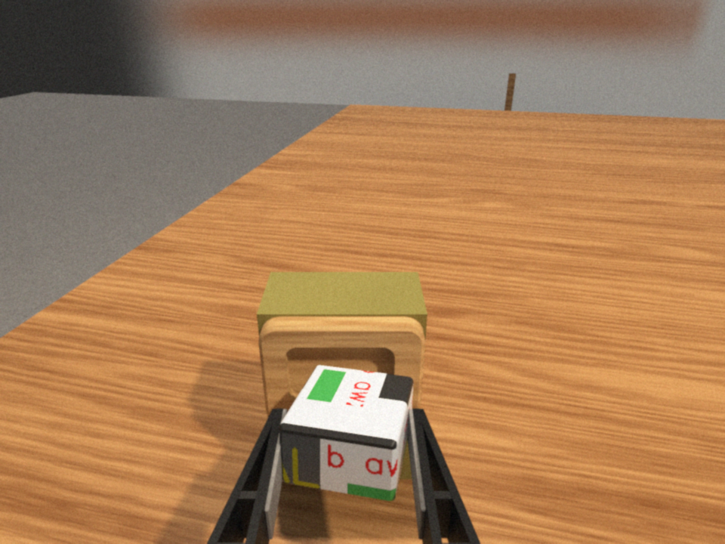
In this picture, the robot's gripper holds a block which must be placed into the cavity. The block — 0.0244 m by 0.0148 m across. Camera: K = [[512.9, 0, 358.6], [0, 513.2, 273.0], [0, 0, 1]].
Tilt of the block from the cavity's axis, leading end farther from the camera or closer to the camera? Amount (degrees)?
Farther, 9°
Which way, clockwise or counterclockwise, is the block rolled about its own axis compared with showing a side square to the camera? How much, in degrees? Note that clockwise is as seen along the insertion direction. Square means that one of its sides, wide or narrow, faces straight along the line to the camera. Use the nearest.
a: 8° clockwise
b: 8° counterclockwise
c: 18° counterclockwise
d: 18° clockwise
c
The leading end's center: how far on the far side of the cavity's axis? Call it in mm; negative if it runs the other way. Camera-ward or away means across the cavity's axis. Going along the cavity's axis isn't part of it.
-2.7
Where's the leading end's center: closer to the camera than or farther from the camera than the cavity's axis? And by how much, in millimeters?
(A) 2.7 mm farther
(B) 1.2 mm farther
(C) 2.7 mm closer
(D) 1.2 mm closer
C
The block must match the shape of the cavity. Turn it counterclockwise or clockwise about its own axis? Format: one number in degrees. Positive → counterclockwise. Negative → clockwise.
0
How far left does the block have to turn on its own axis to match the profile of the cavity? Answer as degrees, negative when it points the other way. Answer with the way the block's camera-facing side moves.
0
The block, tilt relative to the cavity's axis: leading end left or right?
Right
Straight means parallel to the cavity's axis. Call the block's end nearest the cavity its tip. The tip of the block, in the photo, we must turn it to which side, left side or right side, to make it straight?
left
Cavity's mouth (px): (340, 376)
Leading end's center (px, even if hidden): (363, 395)
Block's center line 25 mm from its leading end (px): (337, 460)
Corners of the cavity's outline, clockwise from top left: (284, 347), (395, 347), (393, 404), (288, 404)
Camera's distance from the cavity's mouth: 14.1 cm
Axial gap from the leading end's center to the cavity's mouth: 10.4 mm
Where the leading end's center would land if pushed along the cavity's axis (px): (363, 369)
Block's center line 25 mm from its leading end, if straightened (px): (364, 477)
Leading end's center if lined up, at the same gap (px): (339, 403)
